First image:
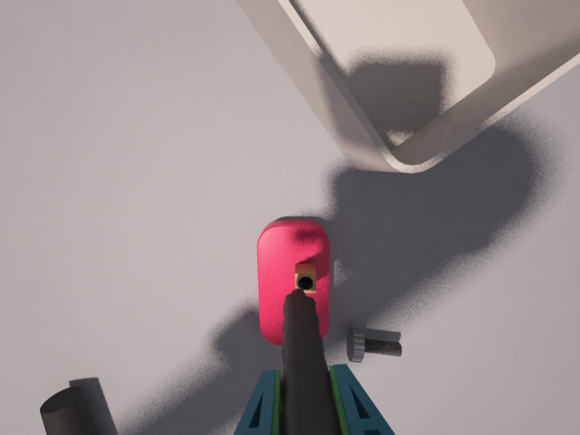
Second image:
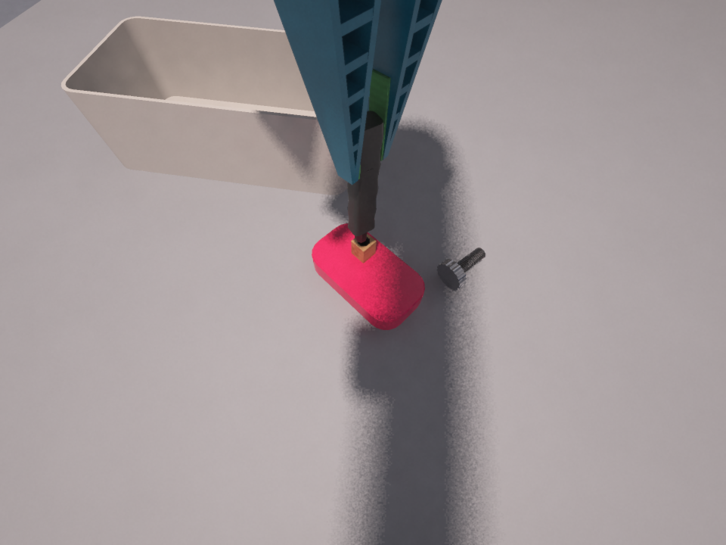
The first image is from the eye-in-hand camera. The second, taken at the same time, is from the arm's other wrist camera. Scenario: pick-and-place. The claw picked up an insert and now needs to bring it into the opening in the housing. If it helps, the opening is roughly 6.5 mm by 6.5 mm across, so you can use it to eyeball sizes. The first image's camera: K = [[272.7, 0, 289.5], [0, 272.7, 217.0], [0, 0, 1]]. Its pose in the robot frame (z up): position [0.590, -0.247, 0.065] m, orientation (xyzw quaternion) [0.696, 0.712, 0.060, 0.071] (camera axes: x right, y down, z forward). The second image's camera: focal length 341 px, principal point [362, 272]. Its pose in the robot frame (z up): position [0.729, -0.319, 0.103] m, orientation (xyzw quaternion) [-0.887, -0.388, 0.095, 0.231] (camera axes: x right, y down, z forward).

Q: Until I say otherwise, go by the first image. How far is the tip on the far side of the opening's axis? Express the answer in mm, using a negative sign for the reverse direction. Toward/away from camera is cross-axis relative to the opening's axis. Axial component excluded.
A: 1.3
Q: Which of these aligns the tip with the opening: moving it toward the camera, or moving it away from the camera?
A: Toward
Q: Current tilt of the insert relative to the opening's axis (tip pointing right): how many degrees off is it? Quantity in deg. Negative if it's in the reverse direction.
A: -1.6
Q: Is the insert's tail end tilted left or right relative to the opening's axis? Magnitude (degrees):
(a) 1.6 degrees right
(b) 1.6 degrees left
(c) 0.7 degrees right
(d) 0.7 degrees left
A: a
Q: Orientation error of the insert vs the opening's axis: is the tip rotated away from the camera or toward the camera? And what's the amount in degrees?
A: 0.0 degrees
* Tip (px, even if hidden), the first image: [298, 293]
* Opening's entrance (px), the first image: [305, 283]
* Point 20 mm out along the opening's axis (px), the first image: [307, 303]
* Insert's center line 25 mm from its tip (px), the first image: [300, 324]
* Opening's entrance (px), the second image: [363, 241]
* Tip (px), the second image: [360, 238]
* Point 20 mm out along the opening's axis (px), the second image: [364, 220]
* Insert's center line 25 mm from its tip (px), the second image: [361, 208]
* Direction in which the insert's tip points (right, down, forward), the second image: [-0.03, 0.50, 0.86]
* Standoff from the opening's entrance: 8.3 mm
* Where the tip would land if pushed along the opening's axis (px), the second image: [360, 246]
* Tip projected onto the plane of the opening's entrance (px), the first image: [297, 286]
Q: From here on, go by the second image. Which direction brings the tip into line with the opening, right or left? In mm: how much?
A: 1.7 mm right
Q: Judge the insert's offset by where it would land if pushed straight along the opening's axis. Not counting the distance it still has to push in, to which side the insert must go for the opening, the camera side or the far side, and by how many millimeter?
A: To the far side, 3.9 mm.
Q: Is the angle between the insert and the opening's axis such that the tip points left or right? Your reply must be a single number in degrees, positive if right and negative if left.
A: -1.0
